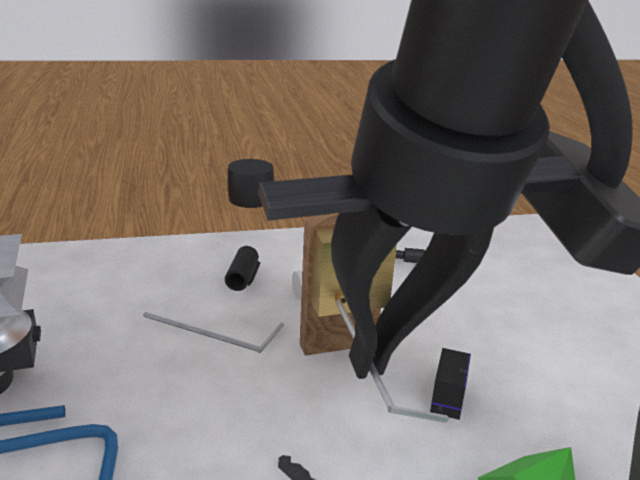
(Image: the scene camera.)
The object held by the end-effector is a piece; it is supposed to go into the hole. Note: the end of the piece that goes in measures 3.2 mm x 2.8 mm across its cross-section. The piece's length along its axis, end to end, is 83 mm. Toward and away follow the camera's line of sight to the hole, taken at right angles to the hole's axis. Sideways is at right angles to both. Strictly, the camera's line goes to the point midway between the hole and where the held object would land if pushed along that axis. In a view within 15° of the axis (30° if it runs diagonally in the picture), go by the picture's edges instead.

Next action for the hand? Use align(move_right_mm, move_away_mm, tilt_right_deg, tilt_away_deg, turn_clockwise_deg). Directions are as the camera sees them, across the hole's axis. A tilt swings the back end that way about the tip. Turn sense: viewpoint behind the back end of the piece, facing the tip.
align(2.6, 1.5, 3, -1, -22)

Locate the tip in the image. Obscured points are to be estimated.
(338, 301)

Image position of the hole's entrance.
(343, 300)

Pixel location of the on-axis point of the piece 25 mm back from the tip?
(352, 329)

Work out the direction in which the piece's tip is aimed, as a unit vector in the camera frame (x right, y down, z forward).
[-0.26, -0.48, 0.84]

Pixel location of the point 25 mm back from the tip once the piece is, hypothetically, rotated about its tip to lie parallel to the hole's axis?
(354, 328)

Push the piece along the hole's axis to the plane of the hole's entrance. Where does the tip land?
(338, 301)

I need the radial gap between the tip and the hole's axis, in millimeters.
3.0 mm

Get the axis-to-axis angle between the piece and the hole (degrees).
3°
